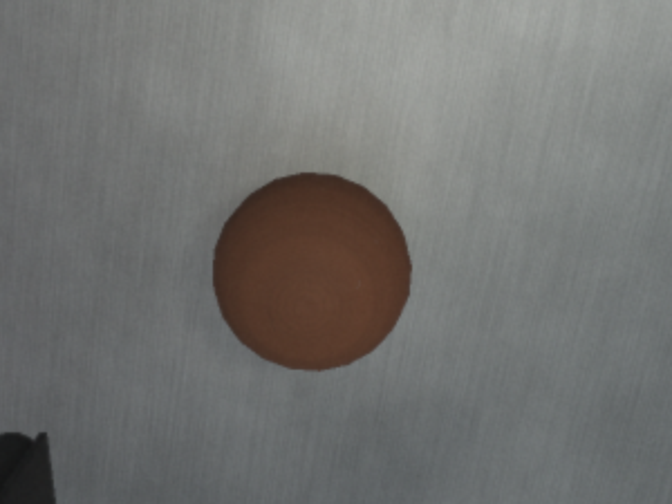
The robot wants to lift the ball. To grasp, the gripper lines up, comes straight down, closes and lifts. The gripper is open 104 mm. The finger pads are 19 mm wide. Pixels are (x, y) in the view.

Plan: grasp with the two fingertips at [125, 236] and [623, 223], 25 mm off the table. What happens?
It's held firmly, and lifts cleanly.
